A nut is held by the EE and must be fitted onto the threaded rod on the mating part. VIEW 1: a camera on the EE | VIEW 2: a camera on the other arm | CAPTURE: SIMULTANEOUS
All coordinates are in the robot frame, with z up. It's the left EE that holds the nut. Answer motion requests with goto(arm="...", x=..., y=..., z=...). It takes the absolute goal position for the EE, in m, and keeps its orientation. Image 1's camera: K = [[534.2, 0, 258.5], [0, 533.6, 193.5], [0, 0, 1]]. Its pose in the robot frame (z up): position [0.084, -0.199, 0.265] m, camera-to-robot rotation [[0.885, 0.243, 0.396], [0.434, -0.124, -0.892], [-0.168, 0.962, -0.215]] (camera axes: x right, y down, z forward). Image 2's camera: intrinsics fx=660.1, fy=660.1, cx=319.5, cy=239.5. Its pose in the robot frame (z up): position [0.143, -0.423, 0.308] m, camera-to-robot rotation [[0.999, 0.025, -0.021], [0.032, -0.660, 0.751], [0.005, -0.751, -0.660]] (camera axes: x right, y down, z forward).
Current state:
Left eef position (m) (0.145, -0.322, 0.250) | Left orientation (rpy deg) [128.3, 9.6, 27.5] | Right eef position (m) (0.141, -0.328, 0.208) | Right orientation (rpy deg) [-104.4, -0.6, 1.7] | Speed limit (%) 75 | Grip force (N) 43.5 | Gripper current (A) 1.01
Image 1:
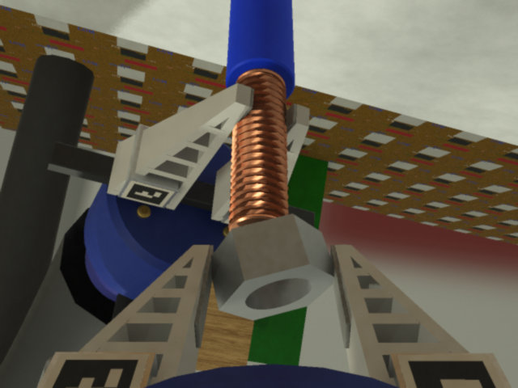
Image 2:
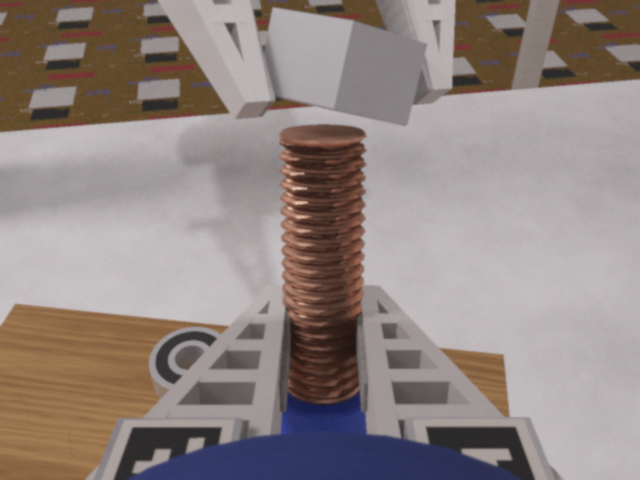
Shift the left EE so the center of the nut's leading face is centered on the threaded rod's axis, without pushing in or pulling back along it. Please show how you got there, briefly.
Now at (0.145, -0.322, 0.250)
Move by (-0.001, -0.001, 0.000)
x: 0.145 - 0.001 = 0.144
y: -0.322 - 0.001 = -0.323
z: 0.250 + 0.000 = 0.250
Final answer: goto(arm="left", x=0.144, y=-0.323, z=0.250)

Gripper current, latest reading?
1.01 A
